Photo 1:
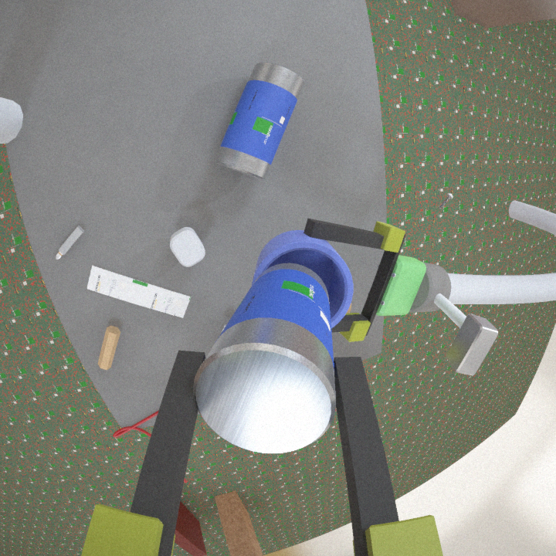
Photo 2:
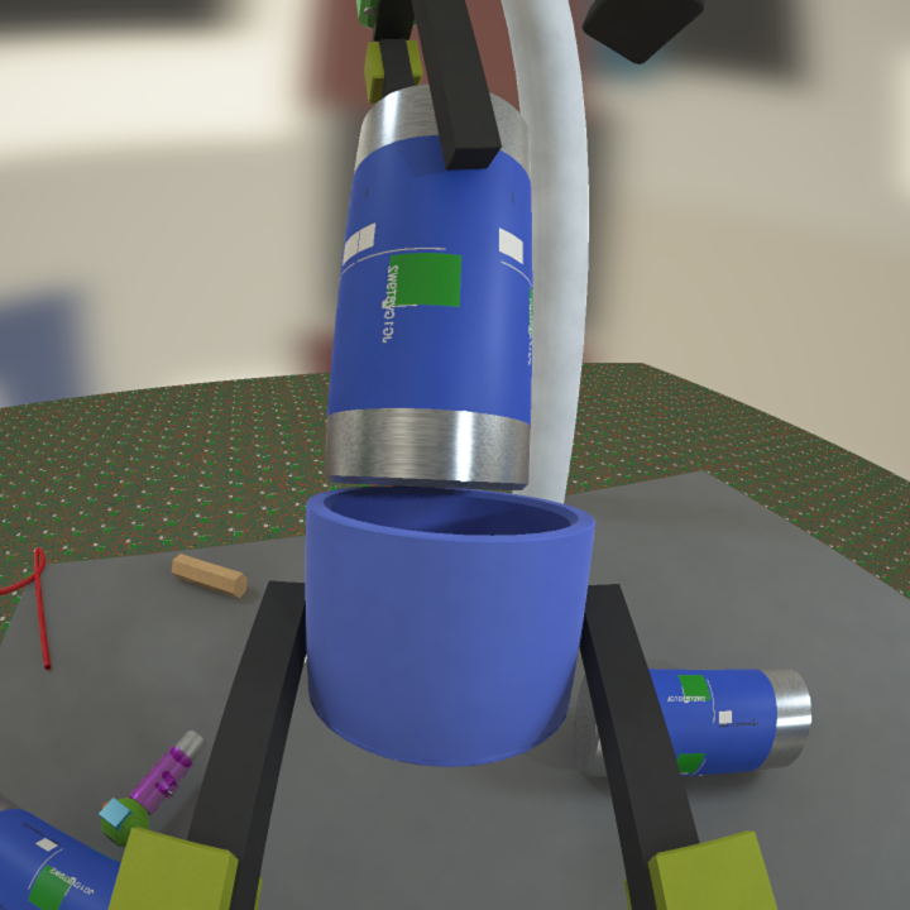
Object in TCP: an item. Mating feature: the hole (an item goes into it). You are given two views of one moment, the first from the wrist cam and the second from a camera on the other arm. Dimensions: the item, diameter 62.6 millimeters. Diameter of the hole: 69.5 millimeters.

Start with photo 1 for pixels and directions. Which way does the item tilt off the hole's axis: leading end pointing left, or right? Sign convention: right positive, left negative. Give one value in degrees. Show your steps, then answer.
Leading end at (289, 300)
50 mm back along its center line: (282, 328)
If it were straight, that would be at (292, 329)
The difference has a component of 9.8 px left
At about 1.55 px/mm, that's 9.8 / 1.55 = 6.3 mm
Its back end leans asin(6.3 / 50) = 7° that way, so its leading end points right
Answer: 7

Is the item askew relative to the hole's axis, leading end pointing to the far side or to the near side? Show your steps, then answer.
Leading end at (289, 300)
50 mm back along its center line: (282, 328)
If it were straight, that would be at (292, 329)
The difference has a component of 2.3 px to the near side
At about 1.38 px/mm, that's 2.3 / 1.38 = 1.7 mm
Its back end leans asin(1.7 / 50) = 2° that way, so its leading end points to the far side
Answer: Far side

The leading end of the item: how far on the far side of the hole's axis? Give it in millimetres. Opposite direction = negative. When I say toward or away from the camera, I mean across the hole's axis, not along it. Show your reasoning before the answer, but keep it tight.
Photo 1: leading end at (289, 300), hole at (303, 292)
Photo 2: leading end at (426, 486), hole at (451, 506)
Let g be the gap along the axis, d the offset away from photo 1's camera, and s the offset to the right in photo 1
s ≈ -11.8 mm
In photo 1 it looks 3.7 mm out along the axis: 0.35 g + 0.93 d + 0.06 s = 3.7
In photo 2 it looks 5.4 mm out along the axis: 0.99 g - 0.07 d - 0.15 s = 5.4
Solving: g = 3.9 mm, d = 3.3 mm
Answer: 3.3
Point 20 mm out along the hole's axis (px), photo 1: (305, 302)
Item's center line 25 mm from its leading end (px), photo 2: (429, 406)
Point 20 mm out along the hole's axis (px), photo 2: (455, 437)
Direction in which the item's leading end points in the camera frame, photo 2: [-0.04, 1.00, -0.06]
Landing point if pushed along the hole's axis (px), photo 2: (425, 499)
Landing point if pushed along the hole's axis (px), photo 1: (289, 298)
